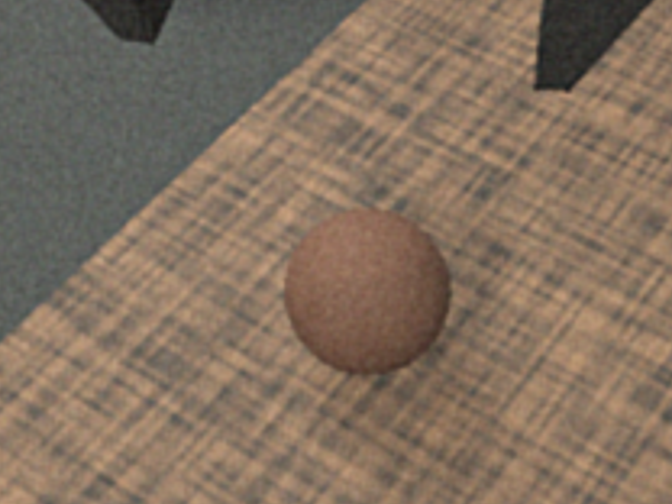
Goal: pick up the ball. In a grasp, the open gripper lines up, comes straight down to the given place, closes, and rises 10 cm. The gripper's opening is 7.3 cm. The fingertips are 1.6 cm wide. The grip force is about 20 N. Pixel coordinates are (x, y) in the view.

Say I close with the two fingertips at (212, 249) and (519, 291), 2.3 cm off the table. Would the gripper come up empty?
No
